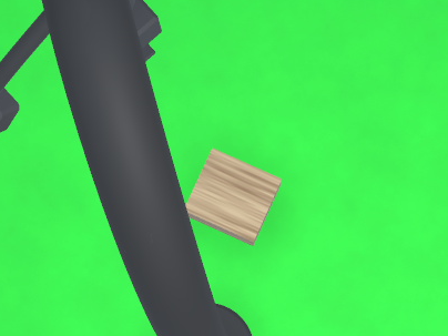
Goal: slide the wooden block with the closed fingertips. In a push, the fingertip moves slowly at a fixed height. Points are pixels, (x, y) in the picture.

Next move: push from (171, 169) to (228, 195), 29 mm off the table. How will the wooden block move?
It slides along with almost no turn.
